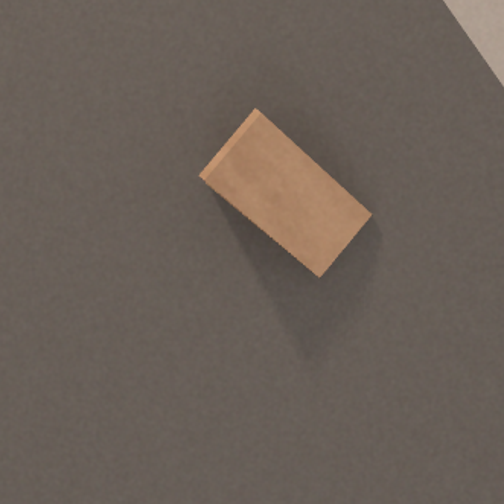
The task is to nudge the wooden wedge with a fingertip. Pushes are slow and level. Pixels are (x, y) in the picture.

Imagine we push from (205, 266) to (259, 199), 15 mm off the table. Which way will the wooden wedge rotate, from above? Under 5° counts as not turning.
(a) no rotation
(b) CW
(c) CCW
a
